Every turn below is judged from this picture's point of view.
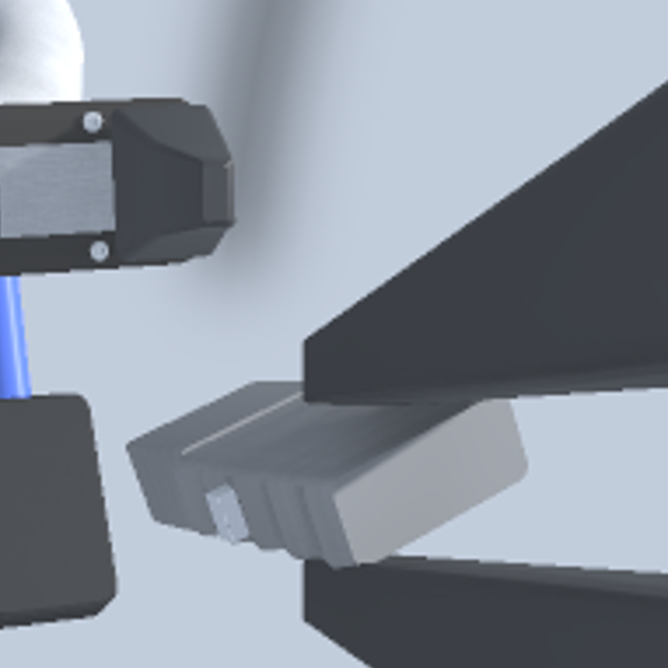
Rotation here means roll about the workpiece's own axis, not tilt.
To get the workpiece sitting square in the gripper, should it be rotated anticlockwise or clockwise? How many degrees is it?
clockwise, 24°
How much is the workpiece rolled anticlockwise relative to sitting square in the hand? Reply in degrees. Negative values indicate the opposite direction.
24
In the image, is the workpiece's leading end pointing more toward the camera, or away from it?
away
